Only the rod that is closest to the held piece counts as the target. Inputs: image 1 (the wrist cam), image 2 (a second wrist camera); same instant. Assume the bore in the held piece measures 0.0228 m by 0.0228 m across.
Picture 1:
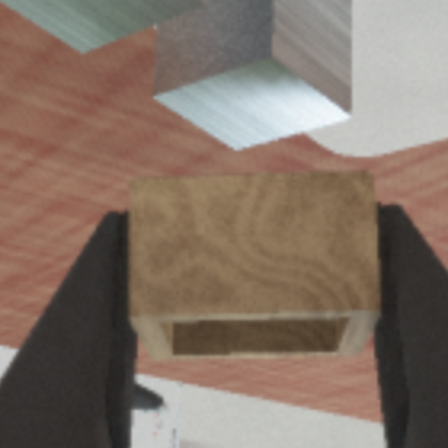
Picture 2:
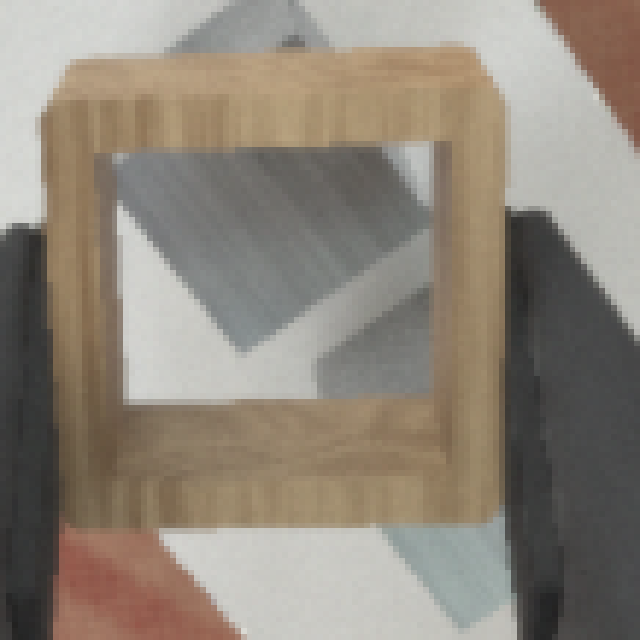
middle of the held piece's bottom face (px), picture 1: (251, 210)
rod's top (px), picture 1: (252, 107)
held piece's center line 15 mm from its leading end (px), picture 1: (254, 321)
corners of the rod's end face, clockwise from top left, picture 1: (152, 97), (272, 56), (351, 117), (236, 150)
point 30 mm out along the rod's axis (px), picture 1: (244, 318)
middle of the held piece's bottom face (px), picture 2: (274, 252)
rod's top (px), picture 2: (268, 200)
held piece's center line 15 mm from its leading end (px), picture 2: (275, 309)
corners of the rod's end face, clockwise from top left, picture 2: (98, 177), (296, 31), (435, 222), (241, 357)
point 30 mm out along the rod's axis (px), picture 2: (294, 334)
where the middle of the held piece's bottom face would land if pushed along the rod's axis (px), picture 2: (262, 192)
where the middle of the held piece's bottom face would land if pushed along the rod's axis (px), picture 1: (255, 109)
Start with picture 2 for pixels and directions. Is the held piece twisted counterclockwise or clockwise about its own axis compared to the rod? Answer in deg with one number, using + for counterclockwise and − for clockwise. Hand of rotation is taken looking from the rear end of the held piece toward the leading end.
-35
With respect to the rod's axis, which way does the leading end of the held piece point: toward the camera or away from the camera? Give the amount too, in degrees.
away, 5°
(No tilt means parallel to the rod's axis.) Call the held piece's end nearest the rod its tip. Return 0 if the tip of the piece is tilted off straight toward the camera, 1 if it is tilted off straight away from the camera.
1
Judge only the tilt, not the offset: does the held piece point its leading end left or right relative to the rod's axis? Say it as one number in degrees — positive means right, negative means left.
2
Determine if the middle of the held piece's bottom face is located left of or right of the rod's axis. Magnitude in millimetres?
left, 0.3 mm
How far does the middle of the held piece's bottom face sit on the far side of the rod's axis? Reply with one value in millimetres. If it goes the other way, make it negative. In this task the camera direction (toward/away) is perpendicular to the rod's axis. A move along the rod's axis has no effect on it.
-0.7
